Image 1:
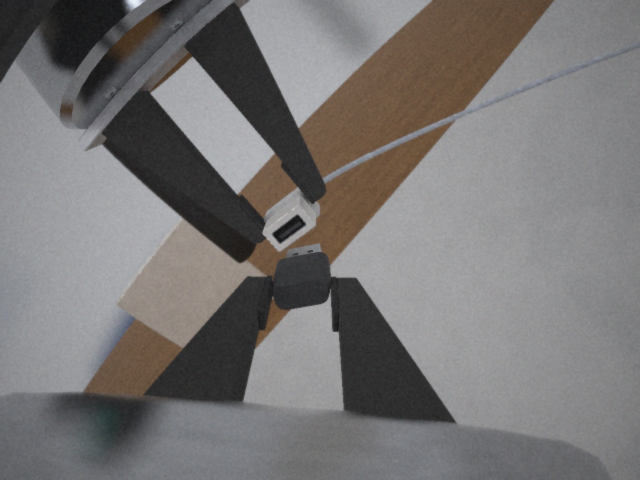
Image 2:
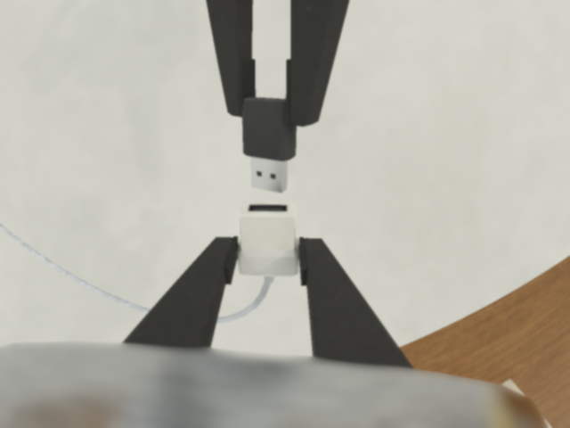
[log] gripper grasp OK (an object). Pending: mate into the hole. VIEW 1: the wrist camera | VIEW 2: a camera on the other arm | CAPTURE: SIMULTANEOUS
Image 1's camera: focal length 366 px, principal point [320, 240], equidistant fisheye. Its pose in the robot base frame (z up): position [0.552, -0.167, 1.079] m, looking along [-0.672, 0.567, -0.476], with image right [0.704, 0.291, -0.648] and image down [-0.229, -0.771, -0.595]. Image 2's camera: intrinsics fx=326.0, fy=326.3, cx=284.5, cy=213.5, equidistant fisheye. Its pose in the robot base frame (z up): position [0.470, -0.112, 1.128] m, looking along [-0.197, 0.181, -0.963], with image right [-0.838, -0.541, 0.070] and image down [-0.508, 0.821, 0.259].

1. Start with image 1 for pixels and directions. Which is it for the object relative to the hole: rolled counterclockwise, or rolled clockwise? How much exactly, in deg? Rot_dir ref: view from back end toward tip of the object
clockwise, 25.5°
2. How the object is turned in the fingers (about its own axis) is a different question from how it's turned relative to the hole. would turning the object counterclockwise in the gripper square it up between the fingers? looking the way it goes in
no
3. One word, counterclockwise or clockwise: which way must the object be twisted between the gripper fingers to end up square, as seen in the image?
clockwise
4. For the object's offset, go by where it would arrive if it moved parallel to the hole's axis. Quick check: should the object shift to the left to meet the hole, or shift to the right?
It should shift to the left.
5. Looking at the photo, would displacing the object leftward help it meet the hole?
Yes
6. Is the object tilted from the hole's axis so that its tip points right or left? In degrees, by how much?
0.0°
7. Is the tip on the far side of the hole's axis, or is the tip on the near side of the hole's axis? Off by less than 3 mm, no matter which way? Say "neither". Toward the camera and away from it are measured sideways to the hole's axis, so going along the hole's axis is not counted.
far side
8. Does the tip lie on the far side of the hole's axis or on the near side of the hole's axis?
far side
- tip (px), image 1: [304, 251]
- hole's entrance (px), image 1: [288, 229]
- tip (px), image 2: [269, 188]
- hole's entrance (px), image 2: [267, 208]
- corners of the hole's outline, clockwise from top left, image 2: [249, 204], [286, 205], [286, 211], [248, 211]
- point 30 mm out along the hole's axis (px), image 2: [267, 115]
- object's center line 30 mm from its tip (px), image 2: [269, 101]
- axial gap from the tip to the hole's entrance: 3 mm
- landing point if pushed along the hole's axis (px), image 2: [269, 195]
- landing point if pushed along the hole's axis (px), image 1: [305, 248]
